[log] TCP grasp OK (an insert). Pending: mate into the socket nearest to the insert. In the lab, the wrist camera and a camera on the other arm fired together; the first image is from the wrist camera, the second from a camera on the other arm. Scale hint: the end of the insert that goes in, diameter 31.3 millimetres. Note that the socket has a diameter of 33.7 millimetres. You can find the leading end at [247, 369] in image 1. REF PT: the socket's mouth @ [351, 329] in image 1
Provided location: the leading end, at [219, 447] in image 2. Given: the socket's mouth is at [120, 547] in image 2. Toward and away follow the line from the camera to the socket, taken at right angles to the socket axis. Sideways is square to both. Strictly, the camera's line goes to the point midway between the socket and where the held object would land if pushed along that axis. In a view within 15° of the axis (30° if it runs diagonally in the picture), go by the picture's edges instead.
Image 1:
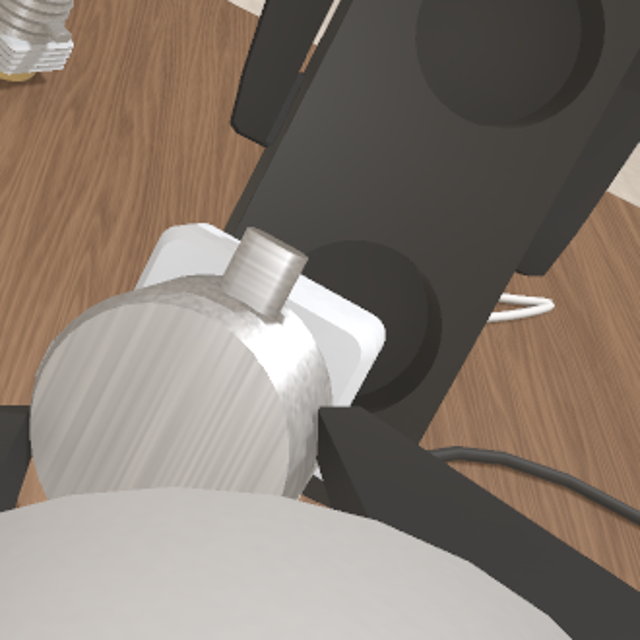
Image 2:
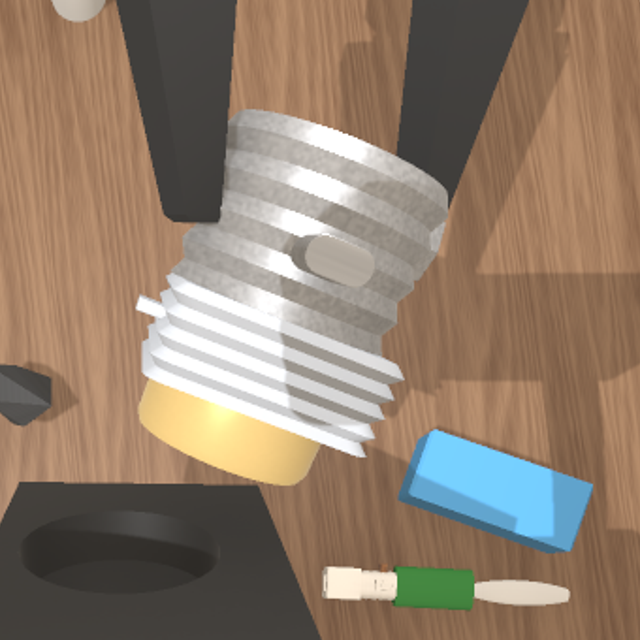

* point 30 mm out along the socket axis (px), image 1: [386, 383]
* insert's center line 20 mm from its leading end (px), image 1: [215, 393]
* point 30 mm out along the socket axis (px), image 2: [120, 365]
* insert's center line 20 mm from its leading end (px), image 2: [265, 335]
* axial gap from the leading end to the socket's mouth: 0.0142 m
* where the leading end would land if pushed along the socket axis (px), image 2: [215, 522]
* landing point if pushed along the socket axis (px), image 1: [241, 345]
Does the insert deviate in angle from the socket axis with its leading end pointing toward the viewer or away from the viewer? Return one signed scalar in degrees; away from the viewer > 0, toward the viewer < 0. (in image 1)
14
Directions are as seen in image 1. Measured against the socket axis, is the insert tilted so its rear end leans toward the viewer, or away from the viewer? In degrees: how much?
toward, 14°
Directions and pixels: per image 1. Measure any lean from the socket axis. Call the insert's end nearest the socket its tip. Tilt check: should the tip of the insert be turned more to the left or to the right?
left
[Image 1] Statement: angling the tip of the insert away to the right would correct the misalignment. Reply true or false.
false
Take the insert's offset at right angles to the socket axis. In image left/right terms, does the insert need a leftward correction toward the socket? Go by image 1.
No
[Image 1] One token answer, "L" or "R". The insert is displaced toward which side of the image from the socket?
L
